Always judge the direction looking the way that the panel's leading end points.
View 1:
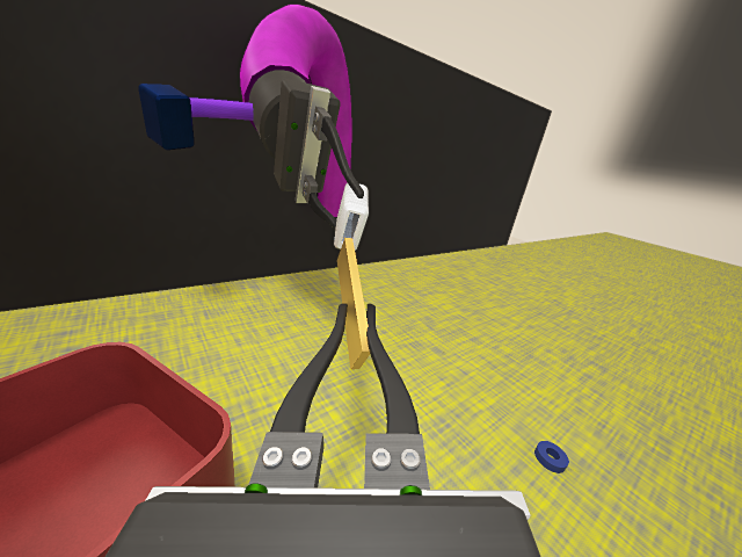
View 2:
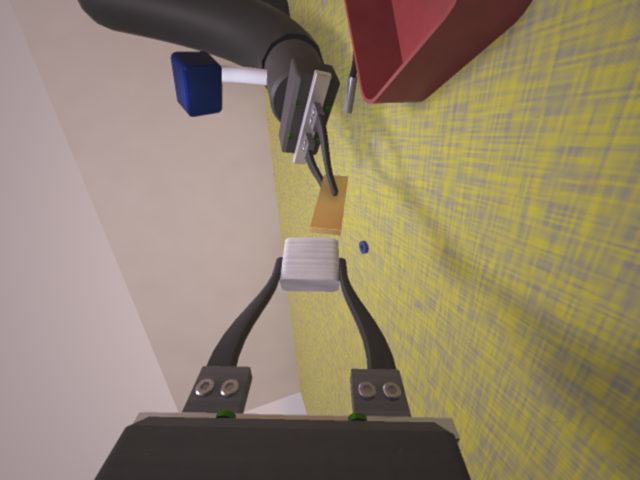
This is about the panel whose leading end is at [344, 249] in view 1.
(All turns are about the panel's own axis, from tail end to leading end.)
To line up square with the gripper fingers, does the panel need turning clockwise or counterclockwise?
Counterclockwise
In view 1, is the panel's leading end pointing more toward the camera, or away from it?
Away
